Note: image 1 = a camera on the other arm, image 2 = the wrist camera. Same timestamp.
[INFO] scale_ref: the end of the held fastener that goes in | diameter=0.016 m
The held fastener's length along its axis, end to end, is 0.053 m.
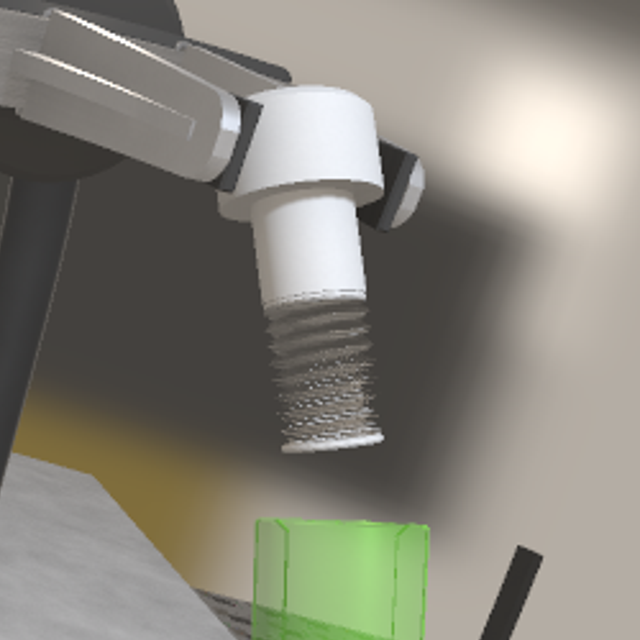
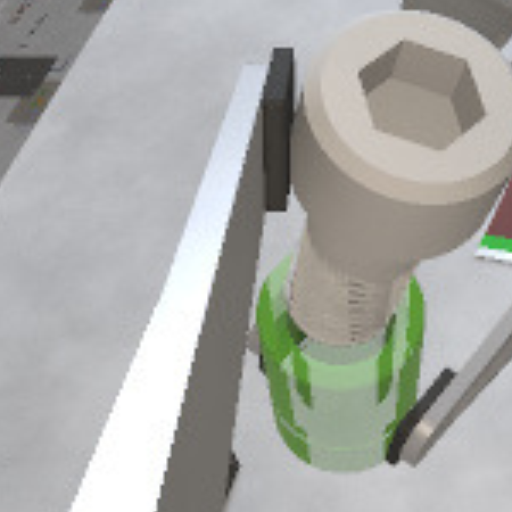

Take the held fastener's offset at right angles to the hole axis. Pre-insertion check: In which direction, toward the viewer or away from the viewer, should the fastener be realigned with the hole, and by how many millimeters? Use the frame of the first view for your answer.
Toward the viewer, 2.5 mm

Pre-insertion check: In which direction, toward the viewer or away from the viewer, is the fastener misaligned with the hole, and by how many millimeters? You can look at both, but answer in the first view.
Away from the viewer, 2.5 mm

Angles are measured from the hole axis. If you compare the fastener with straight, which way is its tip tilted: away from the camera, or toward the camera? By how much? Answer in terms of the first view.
Away from the camera, 6 degrees

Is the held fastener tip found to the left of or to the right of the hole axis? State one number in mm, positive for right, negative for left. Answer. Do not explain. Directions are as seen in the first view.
-1.8

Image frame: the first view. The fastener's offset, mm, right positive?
-1.8 mm

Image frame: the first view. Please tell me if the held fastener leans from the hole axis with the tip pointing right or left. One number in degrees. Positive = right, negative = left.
+9

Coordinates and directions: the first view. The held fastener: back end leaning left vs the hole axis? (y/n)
yes
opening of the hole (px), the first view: [342, 521]
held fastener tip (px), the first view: [333, 447]
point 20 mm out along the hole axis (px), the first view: [347, 386]
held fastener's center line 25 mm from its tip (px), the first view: [312, 282]
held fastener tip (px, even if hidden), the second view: [338, 297]
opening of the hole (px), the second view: [340, 311]
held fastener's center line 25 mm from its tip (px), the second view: [372, 216]
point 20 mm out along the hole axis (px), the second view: [338, 249]
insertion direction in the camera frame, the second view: [0.00, 0.65, 0.76]
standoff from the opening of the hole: 11.0 mm
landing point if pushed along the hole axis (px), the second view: [339, 329]
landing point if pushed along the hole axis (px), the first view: [330, 520]
